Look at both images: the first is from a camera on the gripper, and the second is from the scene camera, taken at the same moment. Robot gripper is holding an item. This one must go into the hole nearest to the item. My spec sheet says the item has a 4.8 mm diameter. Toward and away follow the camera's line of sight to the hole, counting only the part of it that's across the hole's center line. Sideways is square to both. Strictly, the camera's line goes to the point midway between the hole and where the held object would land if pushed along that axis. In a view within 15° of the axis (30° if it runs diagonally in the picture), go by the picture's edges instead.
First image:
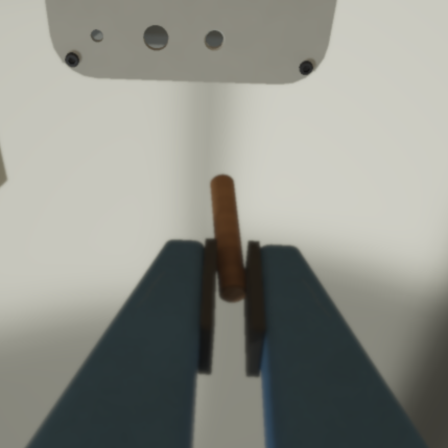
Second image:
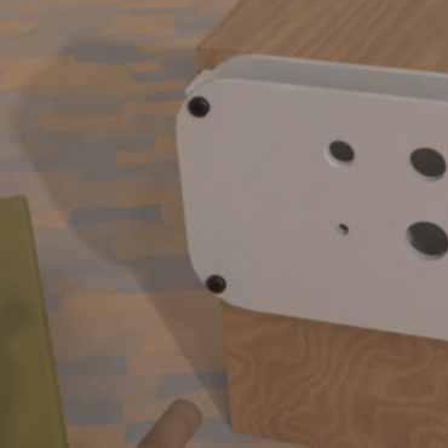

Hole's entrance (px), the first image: (214, 40)
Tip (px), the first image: (222, 182)
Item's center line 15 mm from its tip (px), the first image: (227, 238)
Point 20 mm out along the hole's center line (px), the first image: (216, 72)
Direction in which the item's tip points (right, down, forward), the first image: [-0.05, -0.79, 0.61]
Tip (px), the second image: (187, 413)
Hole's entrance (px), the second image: (339, 154)
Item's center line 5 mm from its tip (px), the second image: (170, 434)
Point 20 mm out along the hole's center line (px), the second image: (305, 211)
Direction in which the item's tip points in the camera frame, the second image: [0.30, -0.35, 0.89]
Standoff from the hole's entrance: 70.4 mm
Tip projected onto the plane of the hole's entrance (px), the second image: (339, 158)
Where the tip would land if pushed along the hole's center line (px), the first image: (214, 36)
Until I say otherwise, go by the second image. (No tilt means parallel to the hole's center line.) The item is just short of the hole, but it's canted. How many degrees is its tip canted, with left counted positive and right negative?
-6°
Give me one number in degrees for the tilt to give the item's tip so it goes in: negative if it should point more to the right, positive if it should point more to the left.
+6°
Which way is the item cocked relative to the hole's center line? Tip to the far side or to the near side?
Far side
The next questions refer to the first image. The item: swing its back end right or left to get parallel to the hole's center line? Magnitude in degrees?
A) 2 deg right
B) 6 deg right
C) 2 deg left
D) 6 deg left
C
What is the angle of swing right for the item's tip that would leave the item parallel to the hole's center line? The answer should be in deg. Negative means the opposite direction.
2
